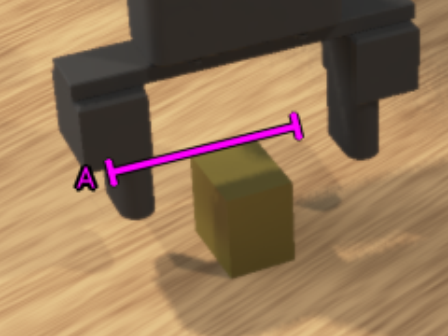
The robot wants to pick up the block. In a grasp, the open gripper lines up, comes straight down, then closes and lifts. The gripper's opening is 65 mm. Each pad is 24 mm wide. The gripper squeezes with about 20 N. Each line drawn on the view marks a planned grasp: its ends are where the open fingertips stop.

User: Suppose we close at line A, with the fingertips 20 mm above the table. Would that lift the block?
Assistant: No
